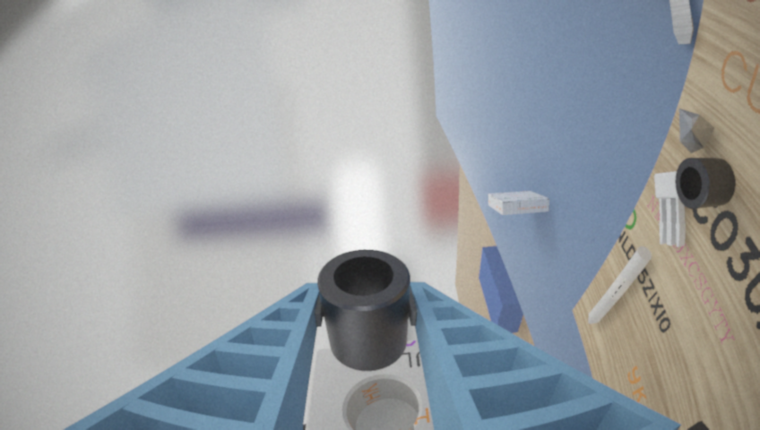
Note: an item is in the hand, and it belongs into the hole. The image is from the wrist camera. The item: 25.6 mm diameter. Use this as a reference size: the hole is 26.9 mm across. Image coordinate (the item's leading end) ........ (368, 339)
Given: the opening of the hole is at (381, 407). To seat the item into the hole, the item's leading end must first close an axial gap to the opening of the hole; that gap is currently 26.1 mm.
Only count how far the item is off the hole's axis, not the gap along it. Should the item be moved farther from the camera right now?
No
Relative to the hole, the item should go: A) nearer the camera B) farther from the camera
A
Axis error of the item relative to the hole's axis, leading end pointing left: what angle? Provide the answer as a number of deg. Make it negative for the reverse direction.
+6
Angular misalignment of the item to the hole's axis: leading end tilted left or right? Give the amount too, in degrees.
left, 6 degrees
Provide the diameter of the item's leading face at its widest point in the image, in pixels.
77 px
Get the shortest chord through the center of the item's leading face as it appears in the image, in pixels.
59 px
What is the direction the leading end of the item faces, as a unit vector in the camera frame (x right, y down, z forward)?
[0.02, 0.87, 0.50]
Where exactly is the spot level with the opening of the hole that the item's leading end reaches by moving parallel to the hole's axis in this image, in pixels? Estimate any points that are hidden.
(378, 378)
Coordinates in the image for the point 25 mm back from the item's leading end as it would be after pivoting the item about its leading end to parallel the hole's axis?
(354, 285)
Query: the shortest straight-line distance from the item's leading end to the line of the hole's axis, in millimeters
13 mm
